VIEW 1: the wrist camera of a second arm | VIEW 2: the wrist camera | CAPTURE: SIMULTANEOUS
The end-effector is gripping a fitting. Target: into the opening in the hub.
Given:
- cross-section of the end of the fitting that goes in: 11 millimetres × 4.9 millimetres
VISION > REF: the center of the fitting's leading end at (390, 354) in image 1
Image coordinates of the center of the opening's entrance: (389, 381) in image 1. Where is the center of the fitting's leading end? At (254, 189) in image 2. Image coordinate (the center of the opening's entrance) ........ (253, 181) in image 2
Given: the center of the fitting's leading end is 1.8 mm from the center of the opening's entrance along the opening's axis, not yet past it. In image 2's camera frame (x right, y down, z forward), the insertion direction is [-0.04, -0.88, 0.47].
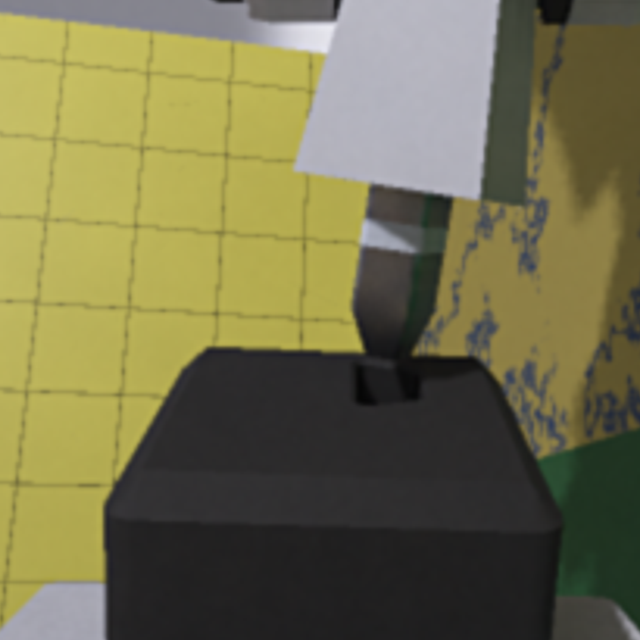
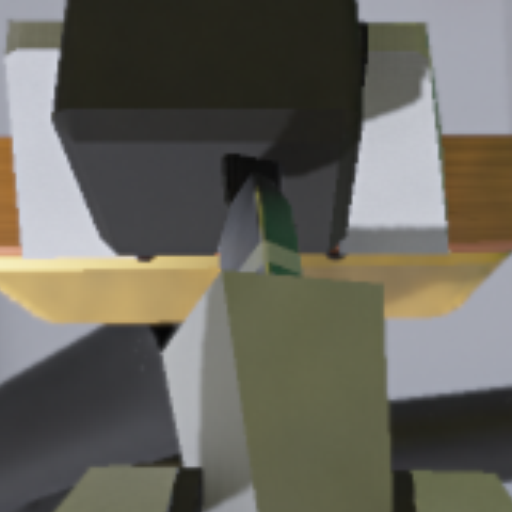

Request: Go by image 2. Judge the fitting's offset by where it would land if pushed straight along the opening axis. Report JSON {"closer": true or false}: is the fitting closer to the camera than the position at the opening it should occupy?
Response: {"closer": true}
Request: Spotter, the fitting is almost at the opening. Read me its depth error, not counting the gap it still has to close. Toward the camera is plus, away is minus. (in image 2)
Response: +2 mm
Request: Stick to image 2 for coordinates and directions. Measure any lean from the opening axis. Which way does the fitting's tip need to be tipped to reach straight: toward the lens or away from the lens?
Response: Toward the lens, by 7°.
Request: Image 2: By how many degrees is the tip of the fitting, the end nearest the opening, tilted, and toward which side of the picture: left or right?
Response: 6° to the left
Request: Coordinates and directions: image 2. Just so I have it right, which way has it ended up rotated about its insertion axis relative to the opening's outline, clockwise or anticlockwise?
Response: Clockwise
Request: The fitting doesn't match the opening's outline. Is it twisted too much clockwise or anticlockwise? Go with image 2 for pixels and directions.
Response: clockwise
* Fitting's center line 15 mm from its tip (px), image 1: (417, 185)
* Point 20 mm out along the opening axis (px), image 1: (402, 148)
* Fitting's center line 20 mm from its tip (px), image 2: (276, 373)
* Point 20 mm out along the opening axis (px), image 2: (252, 369)
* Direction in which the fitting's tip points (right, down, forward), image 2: [-0.16, -0.82, 0.55]
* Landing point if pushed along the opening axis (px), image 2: (254, 173)
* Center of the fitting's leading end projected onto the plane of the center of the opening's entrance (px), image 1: (389, 374)
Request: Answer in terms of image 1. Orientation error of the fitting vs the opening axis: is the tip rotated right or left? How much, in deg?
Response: 6 deg left
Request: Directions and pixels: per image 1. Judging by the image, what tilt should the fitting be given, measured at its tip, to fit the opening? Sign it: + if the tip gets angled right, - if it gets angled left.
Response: 6°
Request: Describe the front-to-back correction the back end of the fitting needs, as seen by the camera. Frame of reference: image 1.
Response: Leaning toward the camera
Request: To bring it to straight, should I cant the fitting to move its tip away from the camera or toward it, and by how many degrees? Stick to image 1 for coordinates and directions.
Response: Tip away from the camera, 7°
